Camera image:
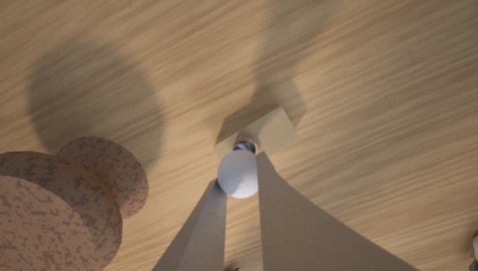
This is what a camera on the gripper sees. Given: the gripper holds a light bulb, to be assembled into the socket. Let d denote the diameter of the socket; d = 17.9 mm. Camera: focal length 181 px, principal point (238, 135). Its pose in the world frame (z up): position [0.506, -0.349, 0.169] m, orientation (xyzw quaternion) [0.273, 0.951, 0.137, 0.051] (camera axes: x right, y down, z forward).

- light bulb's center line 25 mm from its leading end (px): (240, 165)
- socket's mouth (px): (245, 150)

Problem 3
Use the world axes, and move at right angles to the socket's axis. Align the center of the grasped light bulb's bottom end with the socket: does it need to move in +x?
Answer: no

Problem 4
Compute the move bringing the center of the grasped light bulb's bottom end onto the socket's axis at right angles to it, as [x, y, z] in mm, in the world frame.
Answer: [-3.4, 1.0, 0.0]
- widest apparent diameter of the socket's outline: 21 px
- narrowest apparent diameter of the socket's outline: 19 px
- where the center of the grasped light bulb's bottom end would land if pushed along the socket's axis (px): (241, 151)
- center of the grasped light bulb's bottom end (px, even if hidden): (241, 152)
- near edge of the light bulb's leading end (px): (241, 143)
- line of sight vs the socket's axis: 21°

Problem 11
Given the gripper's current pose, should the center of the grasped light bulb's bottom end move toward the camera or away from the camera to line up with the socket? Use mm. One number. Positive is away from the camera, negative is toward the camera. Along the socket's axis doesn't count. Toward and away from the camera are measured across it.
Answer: -1
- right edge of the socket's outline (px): (255, 150)

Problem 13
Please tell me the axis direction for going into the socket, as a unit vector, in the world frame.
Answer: [0.00, 0.00, -1.00]

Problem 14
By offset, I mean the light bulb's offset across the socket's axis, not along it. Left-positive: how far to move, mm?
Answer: -3 mm

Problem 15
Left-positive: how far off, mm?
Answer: 3 mm
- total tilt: 0°
